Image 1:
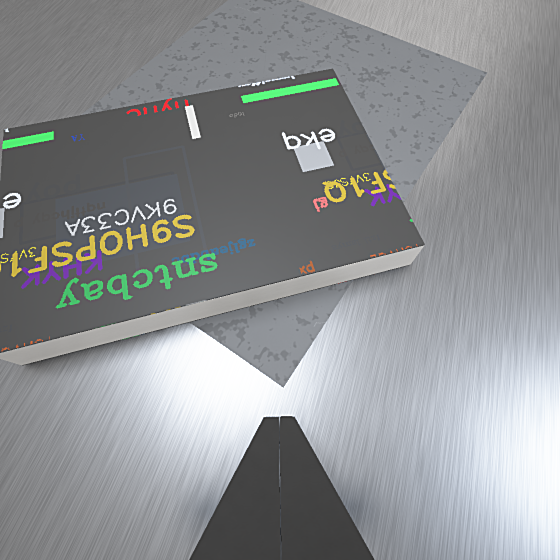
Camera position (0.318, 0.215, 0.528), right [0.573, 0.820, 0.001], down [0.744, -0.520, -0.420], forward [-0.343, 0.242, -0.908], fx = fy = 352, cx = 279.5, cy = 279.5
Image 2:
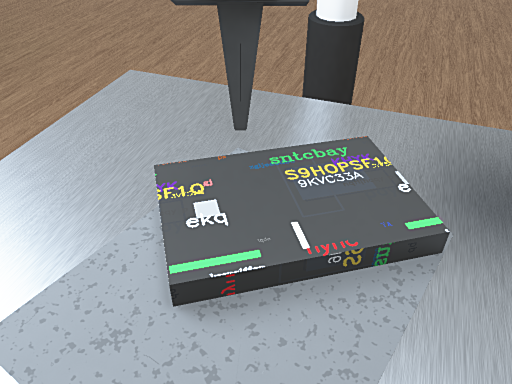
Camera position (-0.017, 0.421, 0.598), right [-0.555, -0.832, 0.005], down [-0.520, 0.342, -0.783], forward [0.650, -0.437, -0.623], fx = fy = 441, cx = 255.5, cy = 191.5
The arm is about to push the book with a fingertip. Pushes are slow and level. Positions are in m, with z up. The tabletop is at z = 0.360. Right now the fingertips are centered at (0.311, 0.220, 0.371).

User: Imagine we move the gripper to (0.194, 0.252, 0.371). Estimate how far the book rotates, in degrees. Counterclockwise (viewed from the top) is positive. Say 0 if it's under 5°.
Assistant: 0
